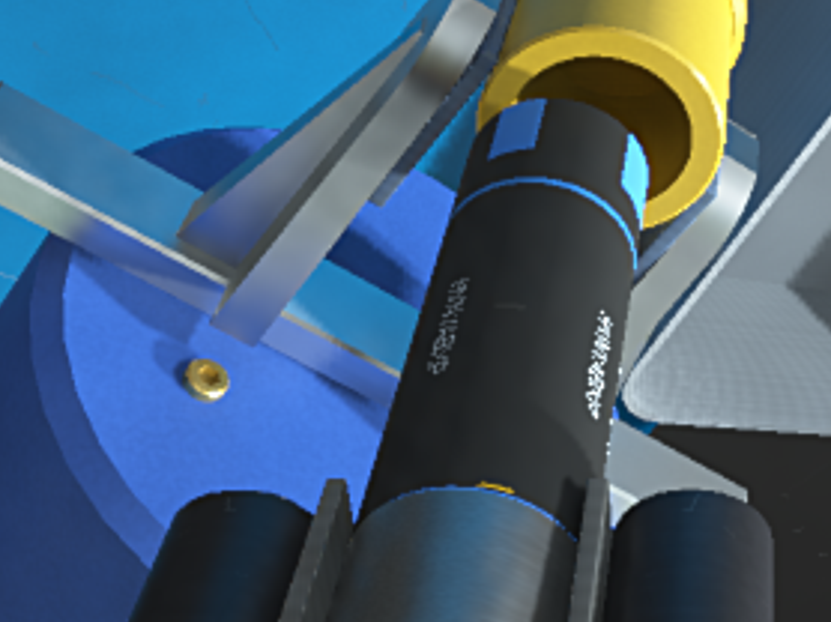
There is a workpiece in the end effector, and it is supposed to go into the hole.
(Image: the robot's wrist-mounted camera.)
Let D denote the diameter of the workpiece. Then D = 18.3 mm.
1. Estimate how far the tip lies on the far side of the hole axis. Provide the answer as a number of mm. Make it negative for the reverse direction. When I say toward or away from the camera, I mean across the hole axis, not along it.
4.1

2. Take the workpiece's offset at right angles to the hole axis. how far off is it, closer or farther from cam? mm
farther, 4.1 mm

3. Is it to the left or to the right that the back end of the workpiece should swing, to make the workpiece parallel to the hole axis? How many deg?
0°

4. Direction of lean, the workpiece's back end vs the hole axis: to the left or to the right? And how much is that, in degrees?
0°

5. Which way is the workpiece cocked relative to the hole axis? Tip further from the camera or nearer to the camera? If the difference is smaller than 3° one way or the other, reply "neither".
neither

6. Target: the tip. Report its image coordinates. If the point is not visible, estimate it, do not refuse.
[558, 170]

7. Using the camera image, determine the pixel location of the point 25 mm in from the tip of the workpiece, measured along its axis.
[520, 337]

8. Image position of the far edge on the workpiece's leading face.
[545, 238]

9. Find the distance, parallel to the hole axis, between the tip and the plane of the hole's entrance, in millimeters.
1.7 mm

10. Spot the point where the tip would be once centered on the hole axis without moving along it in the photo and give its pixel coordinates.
[598, 144]

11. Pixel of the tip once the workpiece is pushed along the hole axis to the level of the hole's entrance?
[560, 160]
